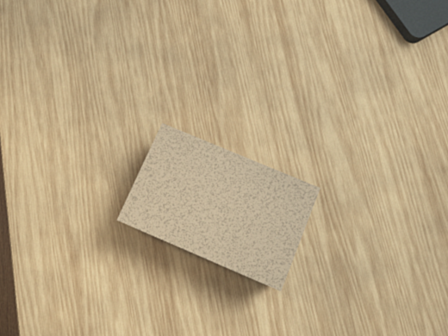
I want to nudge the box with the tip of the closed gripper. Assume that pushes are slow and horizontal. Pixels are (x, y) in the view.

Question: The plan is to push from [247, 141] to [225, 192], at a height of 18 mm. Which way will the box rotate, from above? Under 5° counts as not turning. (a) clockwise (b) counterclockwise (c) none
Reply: c
